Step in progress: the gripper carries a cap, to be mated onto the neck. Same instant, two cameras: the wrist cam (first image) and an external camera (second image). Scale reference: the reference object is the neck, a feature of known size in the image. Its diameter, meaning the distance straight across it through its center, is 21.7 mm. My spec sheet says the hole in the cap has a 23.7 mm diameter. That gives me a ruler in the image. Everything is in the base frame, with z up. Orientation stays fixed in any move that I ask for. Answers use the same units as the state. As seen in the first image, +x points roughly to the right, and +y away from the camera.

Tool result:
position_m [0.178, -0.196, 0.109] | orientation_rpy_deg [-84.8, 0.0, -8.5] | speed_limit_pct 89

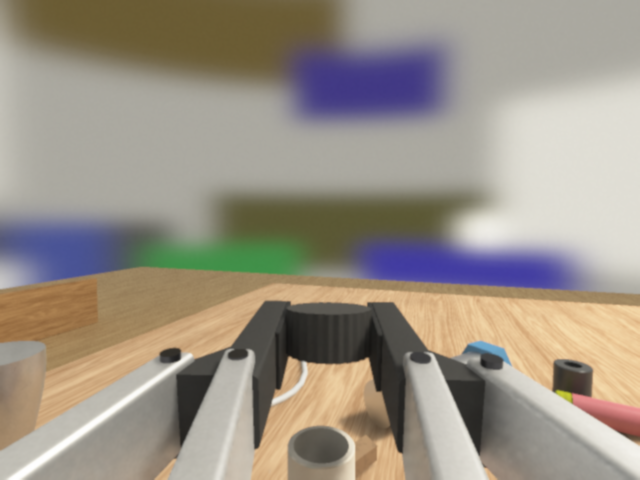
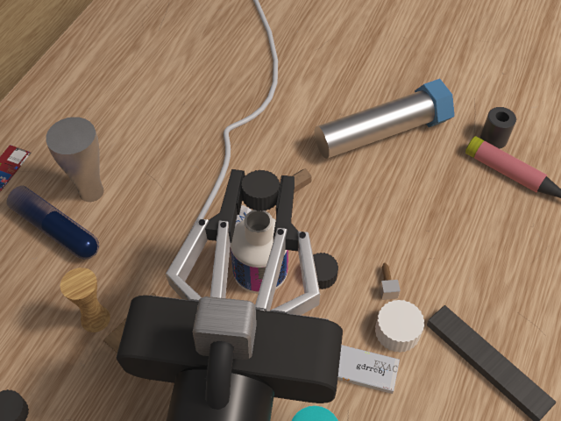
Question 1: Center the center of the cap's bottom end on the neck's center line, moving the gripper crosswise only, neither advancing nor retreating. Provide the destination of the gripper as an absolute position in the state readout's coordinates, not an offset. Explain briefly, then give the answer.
Now at [0.178, -0.196, 0.109]
Move by [-0.002, -0.001, 0.000]
x: 0.178 - 0.002 = 0.176
y: -0.196 - 0.001 = -0.197
z: 0.109 + 0.000 = 0.109
Final answer: [0.176, -0.197, 0.109]
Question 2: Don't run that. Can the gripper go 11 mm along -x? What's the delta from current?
[-0.011, 0.000, 0.000]
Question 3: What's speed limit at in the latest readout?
89%
